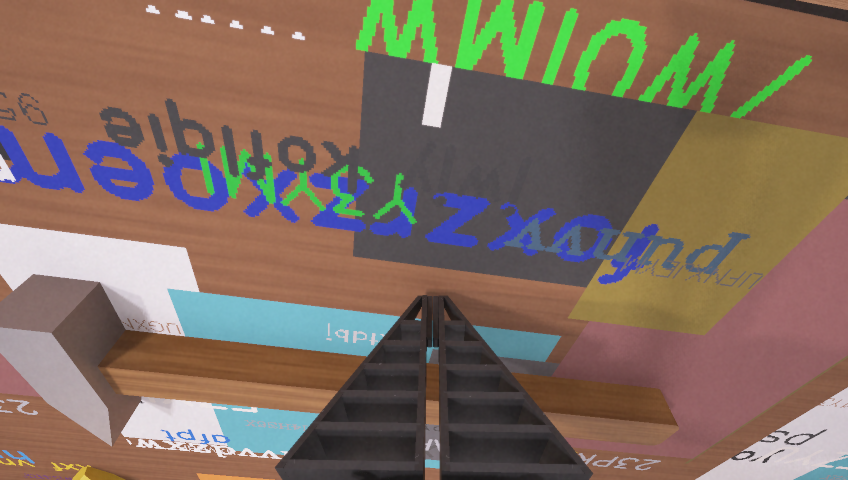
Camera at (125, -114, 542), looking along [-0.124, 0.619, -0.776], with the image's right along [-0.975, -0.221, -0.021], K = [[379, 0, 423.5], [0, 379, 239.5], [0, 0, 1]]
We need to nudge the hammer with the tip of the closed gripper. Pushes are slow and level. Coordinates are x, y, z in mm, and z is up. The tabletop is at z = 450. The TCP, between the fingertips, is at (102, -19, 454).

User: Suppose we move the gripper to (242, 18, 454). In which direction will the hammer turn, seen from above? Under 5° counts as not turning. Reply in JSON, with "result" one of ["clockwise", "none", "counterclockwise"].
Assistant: {"result": "counterclockwise"}

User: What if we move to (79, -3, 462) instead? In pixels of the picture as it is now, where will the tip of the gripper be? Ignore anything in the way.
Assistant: (483, 355)

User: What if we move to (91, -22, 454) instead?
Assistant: (465, 299)
